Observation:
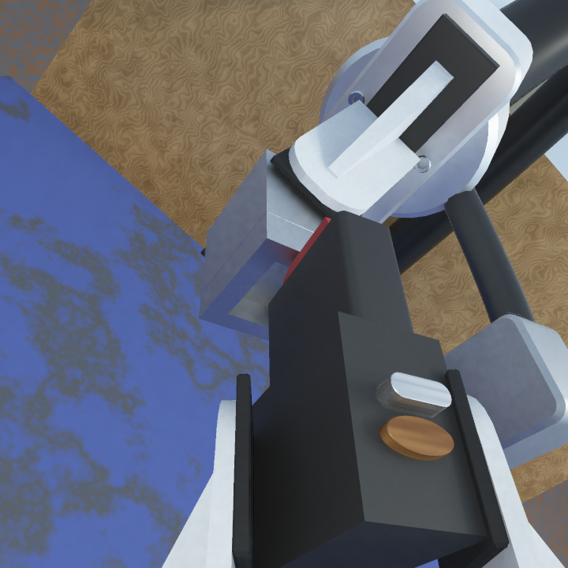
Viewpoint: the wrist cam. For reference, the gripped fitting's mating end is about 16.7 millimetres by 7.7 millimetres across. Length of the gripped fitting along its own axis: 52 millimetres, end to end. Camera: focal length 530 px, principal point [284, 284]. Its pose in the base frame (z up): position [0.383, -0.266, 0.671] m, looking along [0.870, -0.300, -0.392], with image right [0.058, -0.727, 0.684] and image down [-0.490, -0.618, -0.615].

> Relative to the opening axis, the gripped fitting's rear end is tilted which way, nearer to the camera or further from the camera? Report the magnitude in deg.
Nearer, 1°
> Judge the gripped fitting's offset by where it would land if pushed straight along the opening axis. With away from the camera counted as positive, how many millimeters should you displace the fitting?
14.2 mm
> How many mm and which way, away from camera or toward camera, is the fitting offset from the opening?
14.2 mm toward the camera.
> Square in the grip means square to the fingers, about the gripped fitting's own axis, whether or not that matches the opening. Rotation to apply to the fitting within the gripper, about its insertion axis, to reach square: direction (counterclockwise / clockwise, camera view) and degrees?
counterclockwise, 25°
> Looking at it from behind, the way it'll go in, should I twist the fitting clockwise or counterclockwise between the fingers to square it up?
counterclockwise
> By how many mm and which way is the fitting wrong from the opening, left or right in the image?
9.9 mm right
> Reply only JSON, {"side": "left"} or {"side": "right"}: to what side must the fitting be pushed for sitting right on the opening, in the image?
{"side": "left"}
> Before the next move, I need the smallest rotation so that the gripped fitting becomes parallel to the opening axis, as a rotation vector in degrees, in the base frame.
[0, -1, 0]
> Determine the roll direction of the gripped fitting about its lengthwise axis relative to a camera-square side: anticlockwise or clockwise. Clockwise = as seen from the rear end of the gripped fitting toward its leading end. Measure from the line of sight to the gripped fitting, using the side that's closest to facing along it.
Clockwise
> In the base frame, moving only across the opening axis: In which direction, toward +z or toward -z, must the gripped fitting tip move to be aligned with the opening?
-z
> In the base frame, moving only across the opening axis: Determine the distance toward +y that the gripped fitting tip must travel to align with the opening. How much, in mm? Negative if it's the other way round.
-2.5
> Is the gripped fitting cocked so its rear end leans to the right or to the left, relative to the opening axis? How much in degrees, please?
Right, 1°
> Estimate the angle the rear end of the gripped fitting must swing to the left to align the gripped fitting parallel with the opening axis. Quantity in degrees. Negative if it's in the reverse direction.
1
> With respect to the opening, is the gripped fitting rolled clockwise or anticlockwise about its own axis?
Anticlockwise
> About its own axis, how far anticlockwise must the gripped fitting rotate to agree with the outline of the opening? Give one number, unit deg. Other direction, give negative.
-6
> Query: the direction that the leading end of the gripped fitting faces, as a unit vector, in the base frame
[0.94, 0.30, 0.19]
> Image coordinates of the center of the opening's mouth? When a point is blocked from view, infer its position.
[272, 297]
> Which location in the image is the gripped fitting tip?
[321, 247]
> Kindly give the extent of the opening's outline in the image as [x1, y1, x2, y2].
[228, 261, 319, 327]
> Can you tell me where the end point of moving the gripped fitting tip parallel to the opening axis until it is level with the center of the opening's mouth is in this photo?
[321, 246]
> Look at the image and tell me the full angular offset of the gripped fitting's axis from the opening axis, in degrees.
1°
